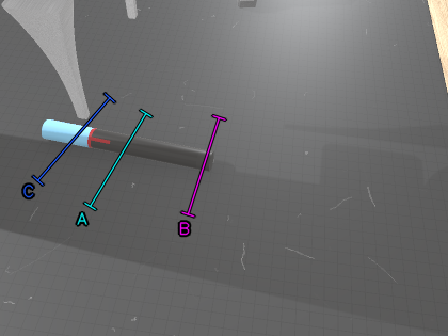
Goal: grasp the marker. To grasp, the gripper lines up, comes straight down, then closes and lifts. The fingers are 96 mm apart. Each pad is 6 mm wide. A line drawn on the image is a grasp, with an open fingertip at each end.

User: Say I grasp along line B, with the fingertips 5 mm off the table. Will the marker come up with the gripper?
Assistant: Yes.
